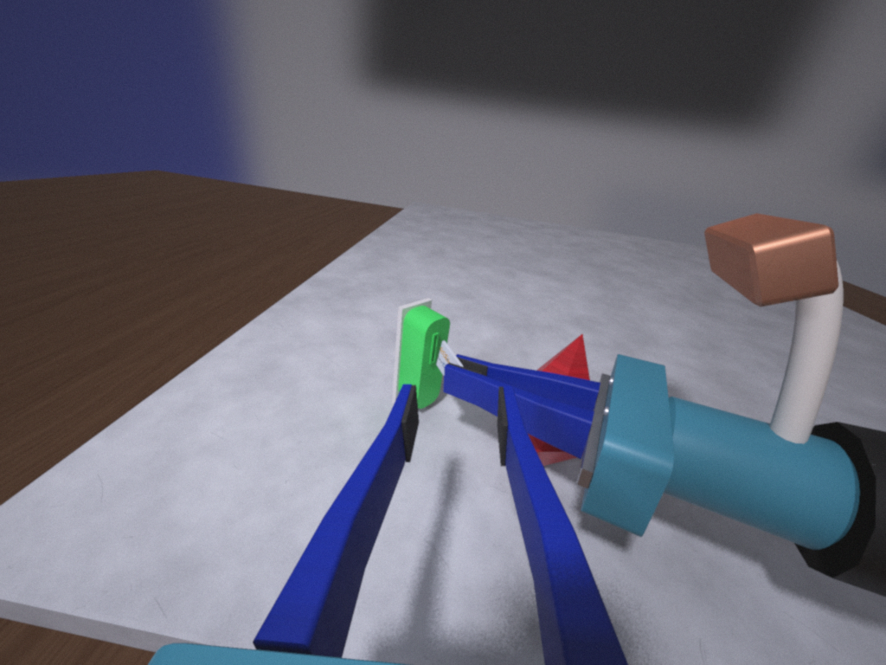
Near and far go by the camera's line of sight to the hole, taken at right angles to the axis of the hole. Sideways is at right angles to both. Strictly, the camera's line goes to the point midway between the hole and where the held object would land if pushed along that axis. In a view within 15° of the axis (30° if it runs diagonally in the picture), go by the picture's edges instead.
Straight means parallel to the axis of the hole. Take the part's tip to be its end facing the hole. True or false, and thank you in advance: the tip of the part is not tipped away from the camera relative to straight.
False

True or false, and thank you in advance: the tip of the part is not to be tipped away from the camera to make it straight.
True

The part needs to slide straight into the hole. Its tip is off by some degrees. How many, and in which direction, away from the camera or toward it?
10 degrees, away from the camera.

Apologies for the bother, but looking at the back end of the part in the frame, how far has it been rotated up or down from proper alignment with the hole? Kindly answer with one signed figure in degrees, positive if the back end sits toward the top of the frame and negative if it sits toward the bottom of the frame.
-17°
